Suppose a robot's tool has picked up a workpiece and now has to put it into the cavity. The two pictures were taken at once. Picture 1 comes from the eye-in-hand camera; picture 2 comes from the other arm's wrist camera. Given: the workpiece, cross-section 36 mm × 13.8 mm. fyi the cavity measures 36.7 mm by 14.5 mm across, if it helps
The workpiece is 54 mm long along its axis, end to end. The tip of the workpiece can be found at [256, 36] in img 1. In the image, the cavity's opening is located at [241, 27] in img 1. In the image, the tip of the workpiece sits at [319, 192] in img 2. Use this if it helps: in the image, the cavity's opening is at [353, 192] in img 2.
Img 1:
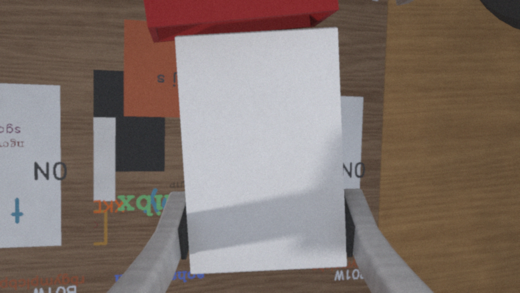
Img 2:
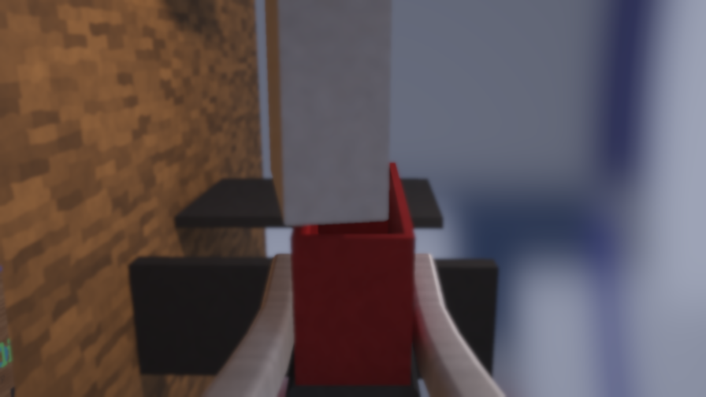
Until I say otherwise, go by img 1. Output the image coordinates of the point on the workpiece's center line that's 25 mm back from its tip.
[262, 142]
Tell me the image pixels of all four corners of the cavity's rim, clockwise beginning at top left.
[155, 28], [330, 11], [310, 26], [159, 41]
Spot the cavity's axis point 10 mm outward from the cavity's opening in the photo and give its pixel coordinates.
[247, 72]
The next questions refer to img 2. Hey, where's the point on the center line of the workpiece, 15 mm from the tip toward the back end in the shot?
[317, 97]
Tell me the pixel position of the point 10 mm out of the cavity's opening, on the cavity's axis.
[353, 134]
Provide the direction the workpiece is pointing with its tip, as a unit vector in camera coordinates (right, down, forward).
[0.00, 0.97, 0.25]
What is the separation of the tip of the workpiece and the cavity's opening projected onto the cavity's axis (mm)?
2
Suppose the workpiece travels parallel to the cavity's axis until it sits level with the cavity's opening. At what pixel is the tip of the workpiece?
[319, 201]
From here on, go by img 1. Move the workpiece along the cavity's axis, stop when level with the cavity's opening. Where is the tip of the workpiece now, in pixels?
[255, 30]
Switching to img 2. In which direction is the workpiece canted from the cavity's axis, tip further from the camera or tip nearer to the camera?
nearer
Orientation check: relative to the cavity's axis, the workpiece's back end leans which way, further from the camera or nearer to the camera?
further
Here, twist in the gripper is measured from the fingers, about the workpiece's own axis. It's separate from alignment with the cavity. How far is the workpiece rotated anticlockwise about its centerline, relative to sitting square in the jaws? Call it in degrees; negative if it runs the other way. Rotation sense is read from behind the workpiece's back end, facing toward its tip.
0
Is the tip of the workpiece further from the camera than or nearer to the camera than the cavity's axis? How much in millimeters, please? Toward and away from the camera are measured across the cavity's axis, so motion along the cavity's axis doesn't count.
4 mm nearer
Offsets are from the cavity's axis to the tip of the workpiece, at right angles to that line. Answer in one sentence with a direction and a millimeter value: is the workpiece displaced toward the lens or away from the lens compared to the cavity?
It is displaced 4 mm toward the lens.
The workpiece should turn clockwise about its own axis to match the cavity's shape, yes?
yes
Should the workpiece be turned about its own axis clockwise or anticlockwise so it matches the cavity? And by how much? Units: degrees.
11° clockwise
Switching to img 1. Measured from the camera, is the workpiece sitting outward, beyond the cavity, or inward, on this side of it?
Outward
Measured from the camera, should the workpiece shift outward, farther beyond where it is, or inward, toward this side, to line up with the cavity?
Inward
